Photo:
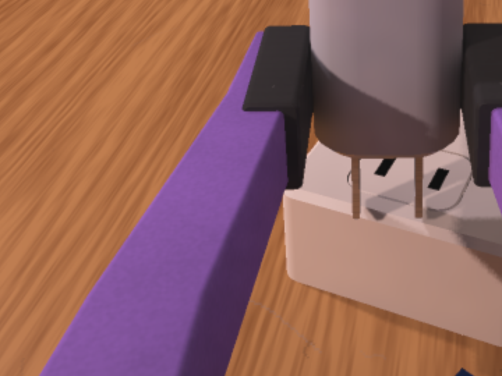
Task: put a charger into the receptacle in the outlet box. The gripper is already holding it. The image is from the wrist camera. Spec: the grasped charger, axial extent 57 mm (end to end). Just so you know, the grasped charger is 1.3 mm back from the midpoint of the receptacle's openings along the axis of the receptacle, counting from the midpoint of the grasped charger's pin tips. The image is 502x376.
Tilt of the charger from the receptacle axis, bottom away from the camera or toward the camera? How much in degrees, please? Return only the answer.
0°
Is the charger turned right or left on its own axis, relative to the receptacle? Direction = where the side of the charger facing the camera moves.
Right
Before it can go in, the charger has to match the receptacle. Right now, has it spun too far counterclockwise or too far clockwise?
counterclockwise
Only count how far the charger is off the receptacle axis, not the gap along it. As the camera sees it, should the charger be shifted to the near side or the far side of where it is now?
the far side
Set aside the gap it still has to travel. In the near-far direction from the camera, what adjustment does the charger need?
Move it farther from the camera.
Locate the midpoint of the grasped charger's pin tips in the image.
(387, 209)
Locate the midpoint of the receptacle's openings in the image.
(411, 172)
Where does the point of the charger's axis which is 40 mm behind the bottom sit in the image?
(386, 37)
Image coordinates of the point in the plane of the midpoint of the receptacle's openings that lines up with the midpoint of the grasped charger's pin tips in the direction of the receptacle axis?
(387, 214)
